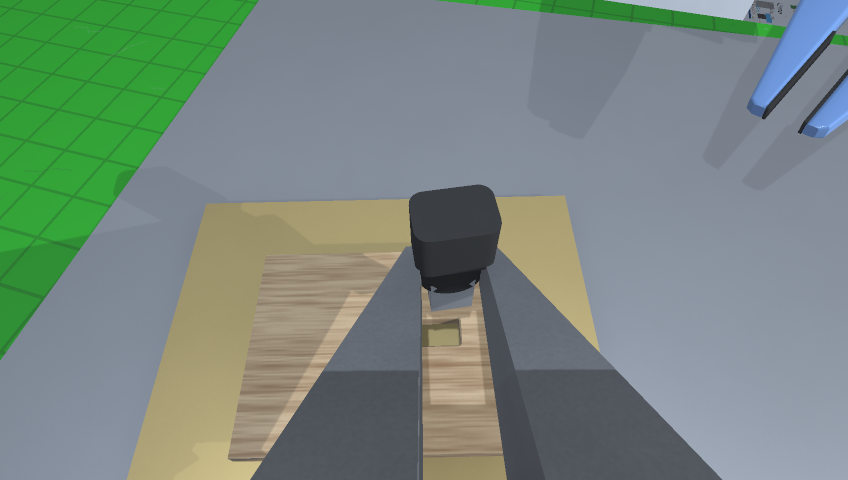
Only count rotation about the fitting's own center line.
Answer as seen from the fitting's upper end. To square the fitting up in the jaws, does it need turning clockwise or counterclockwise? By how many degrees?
8° clockwise
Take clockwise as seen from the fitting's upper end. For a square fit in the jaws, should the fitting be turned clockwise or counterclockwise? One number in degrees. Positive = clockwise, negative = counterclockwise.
8
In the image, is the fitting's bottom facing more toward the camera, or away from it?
away
